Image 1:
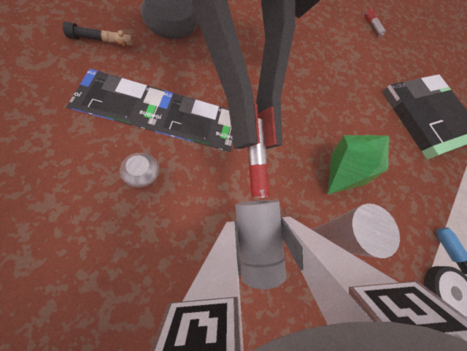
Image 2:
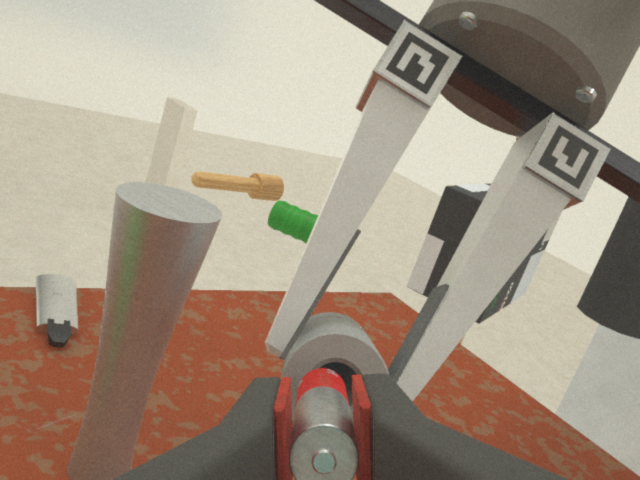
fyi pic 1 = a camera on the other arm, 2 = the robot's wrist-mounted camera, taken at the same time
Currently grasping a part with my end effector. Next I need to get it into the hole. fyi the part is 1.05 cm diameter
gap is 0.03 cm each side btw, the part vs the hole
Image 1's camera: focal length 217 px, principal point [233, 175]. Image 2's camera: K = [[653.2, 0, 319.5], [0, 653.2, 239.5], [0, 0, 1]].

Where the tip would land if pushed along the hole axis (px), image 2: [321, 389]
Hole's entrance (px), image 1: [256, 202]
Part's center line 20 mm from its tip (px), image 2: [322, 416]
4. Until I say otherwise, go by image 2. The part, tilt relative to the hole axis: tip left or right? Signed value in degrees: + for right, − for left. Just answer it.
+1
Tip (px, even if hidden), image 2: [321, 392]
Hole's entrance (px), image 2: [335, 387]
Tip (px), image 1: [260, 196]
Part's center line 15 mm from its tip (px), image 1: [258, 170]
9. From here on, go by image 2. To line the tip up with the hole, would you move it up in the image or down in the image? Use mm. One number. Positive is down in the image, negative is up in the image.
-0.3
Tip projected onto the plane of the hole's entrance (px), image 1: [260, 201]
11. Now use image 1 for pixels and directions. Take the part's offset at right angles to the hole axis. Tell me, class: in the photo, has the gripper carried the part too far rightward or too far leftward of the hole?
It has carried it too far rightward.
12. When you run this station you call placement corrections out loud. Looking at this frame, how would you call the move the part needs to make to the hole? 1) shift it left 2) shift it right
1
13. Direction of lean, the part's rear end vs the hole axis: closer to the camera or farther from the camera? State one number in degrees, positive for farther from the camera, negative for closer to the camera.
+1
